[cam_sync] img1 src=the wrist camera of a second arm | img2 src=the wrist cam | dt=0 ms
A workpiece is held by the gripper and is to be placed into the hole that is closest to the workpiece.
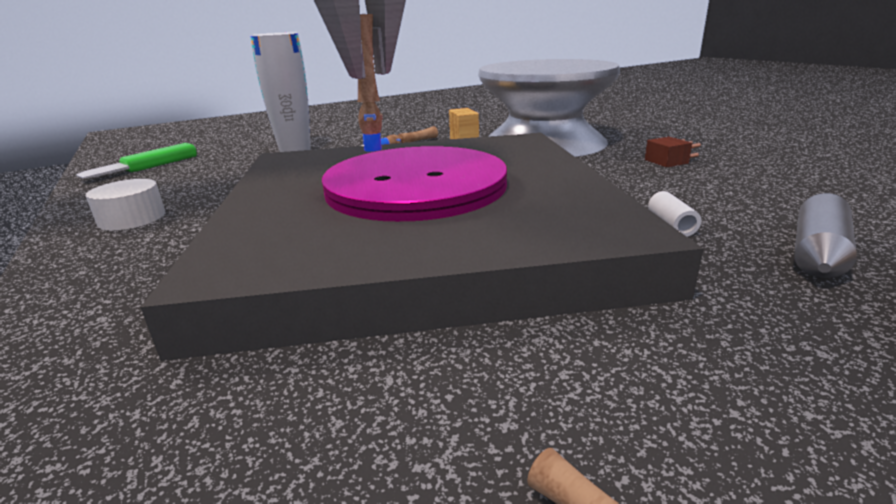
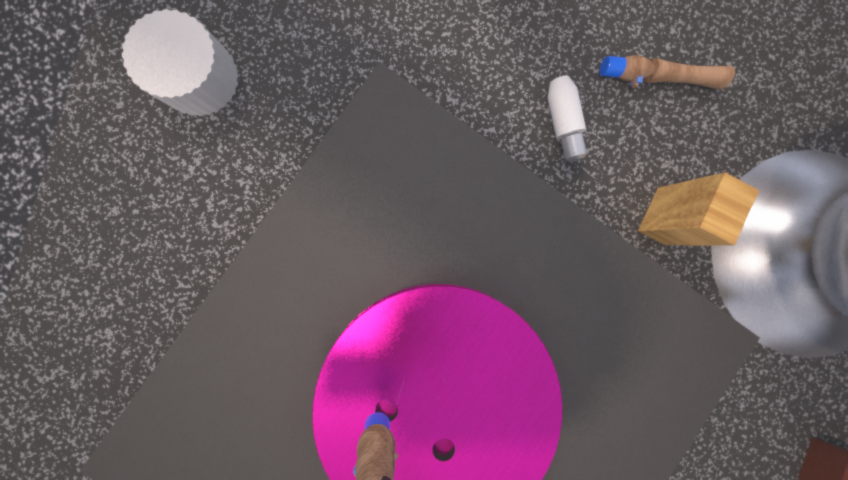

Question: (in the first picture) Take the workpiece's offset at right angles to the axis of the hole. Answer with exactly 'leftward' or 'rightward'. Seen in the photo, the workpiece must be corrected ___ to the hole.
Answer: rightward
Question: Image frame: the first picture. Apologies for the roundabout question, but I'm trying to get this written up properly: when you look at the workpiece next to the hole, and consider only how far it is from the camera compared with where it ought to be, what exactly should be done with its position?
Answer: Move it closer to the camera
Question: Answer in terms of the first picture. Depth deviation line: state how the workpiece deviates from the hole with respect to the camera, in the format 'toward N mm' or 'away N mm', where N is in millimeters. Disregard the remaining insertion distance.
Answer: away 1 mm
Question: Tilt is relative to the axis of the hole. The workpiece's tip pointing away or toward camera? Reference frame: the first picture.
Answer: toward
